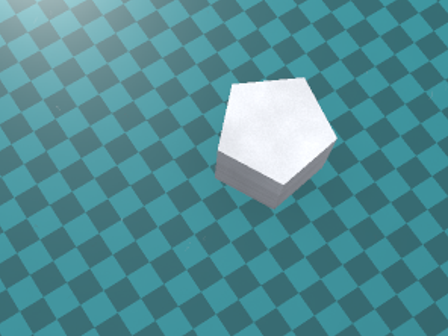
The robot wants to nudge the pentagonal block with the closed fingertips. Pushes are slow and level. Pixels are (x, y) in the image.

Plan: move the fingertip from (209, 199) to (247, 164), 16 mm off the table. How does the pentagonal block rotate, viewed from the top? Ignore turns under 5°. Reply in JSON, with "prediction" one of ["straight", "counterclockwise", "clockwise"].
{"prediction": "straight"}
